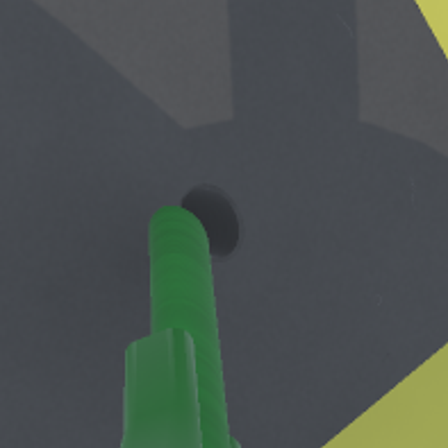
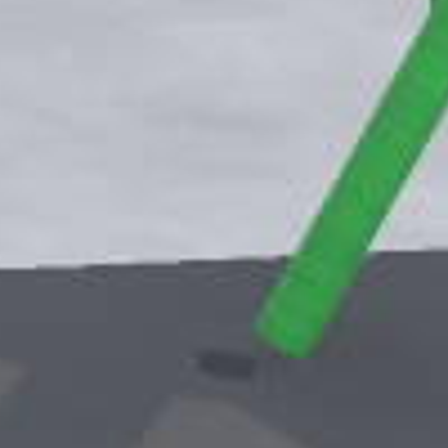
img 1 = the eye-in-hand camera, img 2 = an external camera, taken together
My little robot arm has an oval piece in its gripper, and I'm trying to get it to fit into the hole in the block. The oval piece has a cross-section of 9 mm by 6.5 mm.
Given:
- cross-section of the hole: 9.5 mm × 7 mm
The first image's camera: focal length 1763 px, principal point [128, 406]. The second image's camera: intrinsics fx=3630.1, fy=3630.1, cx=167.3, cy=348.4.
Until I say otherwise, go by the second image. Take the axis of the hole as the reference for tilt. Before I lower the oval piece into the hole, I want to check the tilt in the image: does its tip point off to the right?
No

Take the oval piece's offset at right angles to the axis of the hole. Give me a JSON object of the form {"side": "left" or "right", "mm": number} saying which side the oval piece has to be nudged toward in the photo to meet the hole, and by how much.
{"side": "left", "mm": 5.7}

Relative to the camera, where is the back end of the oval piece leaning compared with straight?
Away from the camera

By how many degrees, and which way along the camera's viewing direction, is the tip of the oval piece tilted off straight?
11.8° toward the camera
